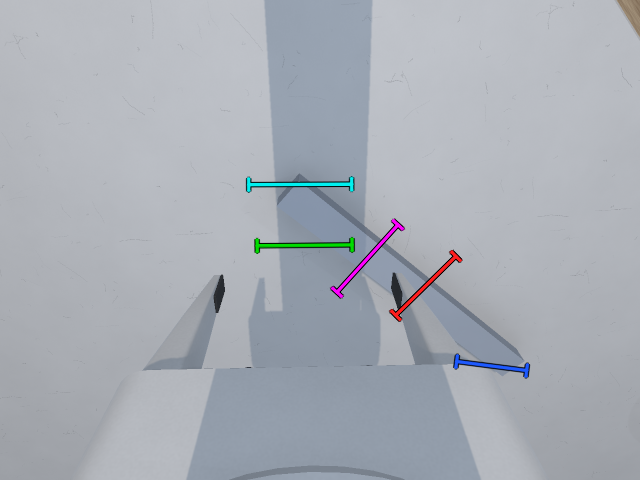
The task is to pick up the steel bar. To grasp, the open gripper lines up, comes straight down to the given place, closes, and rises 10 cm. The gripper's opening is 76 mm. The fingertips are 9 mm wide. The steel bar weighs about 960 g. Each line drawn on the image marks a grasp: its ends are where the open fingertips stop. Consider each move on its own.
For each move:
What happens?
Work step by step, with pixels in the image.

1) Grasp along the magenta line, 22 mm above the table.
Open fingertips: (336, 292) and (397, 224)
Way in: clear.
Between the pads: nothing. They close 5 mm short of it.
Answer: The fingers miss it, and close on air.

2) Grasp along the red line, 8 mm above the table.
Open fingertips: (395, 315) and (455, 256)
Way in: clear.
The fingers overlap it by 9 mm from their tips.
Width at the pads: 26 mm
Once gripped, the pads press on it head-on.
Weight: about 960 g
Center of mass: (413, 287), 8 mm horizontally from the middle of where it's gripped
The pads can hold that.
Answer: It's held firmly, and lifts cleanly.
